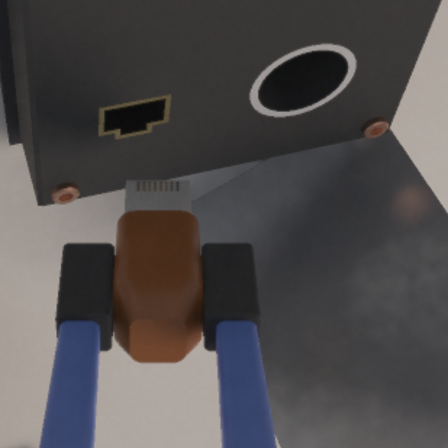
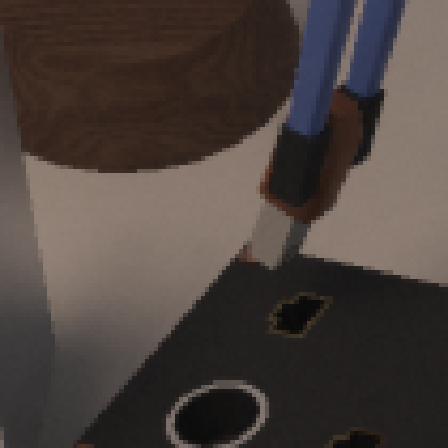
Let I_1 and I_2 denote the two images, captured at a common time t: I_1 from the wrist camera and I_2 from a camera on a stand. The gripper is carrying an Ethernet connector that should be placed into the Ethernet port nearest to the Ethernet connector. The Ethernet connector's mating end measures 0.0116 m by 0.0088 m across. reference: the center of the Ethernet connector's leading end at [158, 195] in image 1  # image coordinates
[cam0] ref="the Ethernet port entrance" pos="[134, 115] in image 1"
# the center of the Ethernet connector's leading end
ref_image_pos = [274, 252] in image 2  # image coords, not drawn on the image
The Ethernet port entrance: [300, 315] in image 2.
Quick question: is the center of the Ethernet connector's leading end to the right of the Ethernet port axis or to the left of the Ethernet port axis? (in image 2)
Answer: Left
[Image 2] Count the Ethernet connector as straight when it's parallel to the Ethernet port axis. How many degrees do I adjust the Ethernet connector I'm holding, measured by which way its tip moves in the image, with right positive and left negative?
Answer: 30.0°
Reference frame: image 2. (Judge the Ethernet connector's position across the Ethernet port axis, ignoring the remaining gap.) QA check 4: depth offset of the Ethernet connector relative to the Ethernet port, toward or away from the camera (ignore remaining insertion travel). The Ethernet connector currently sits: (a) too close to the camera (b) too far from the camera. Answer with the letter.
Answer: b
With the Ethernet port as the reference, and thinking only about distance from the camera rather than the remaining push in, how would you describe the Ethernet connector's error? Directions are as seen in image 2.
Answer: Further from the camera than the target
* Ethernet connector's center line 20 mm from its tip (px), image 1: [158, 260]
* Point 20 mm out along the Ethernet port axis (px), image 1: [163, 202]
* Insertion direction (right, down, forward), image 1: [-0.28, -0.79, 0.54]
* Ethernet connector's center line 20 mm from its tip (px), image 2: [303, 180]
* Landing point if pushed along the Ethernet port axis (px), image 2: [291, 312]
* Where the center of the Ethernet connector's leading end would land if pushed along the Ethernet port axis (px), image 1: [133, 122]
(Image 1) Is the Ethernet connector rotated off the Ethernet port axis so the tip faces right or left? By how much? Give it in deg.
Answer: 9.8° right
